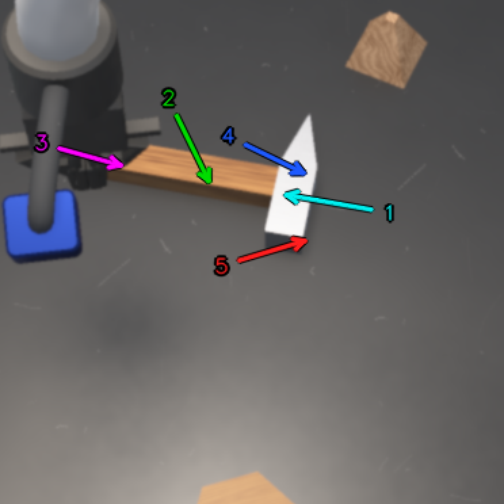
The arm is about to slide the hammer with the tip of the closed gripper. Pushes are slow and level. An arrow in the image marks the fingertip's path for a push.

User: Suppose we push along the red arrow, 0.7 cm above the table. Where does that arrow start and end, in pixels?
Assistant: From [239, 260] to [304, 240]

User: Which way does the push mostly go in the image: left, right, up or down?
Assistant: right

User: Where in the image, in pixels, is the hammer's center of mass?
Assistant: [283, 191]

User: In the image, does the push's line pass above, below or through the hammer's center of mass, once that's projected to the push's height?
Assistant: Below it

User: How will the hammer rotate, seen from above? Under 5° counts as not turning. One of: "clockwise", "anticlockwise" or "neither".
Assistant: anticlockwise
